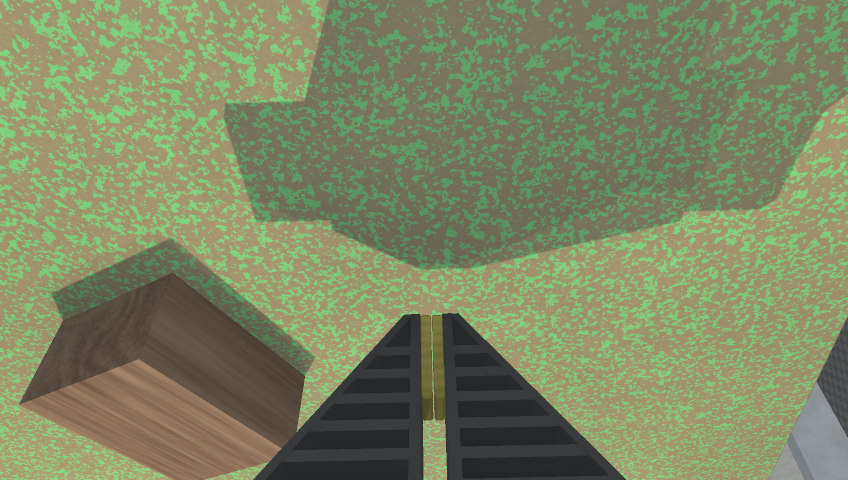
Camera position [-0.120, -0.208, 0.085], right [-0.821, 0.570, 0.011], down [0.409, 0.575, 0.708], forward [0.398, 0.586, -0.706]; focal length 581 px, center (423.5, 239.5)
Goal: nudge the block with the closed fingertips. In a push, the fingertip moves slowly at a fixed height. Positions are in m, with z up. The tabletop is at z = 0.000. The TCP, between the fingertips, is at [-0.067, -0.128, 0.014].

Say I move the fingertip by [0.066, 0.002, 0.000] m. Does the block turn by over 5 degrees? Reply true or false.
true

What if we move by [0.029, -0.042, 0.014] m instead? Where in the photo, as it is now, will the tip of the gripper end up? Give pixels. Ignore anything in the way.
[142, 334]

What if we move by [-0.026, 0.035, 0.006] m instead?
[627, 388]

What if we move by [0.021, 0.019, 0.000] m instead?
[402, 396]
